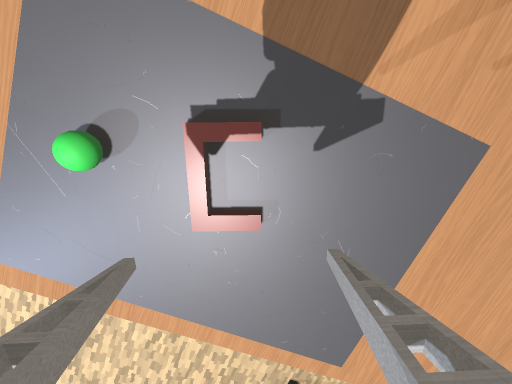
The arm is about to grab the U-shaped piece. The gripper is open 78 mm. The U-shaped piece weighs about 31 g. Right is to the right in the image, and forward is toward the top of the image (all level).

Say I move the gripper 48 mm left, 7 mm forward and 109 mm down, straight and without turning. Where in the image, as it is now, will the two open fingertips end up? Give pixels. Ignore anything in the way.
(136, 181) and (230, 177)

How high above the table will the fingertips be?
7 mm

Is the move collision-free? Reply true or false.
true
